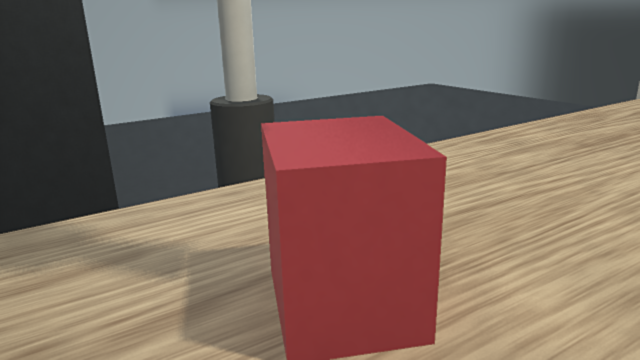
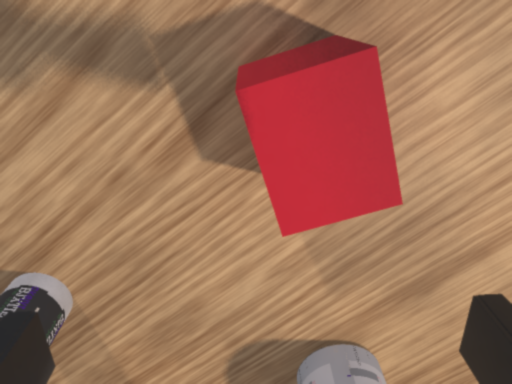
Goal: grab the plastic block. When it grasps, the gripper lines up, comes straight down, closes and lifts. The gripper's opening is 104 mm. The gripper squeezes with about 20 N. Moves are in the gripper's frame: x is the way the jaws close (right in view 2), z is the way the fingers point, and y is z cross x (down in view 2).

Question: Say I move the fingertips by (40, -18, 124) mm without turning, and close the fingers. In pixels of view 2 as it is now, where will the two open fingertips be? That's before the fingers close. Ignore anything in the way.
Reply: (227, 126) and (428, 120)

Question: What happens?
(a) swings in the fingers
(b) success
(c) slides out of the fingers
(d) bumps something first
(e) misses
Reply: b

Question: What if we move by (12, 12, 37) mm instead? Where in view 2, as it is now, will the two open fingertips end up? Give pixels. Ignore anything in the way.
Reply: (141, 282) and (439, 271)

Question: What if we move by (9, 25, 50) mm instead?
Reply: (146, 288) and (411, 278)

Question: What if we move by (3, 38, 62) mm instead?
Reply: (142, 296) and (382, 287)

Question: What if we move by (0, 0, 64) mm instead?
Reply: (121, 215) and (383, 206)
